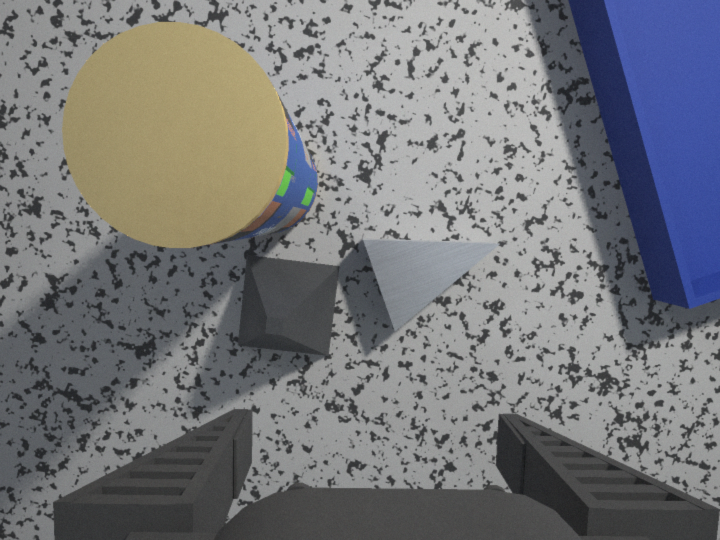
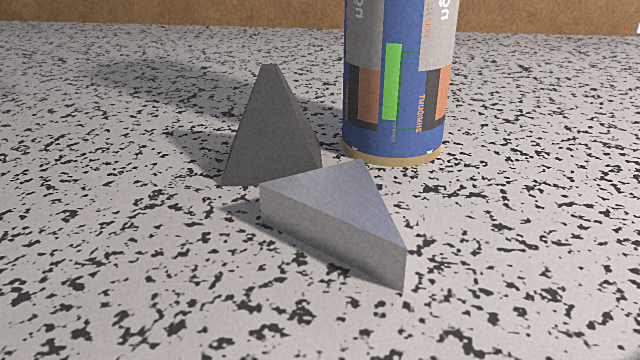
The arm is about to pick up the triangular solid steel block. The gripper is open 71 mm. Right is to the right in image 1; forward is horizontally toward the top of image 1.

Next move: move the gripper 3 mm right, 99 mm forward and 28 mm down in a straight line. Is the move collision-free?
No.
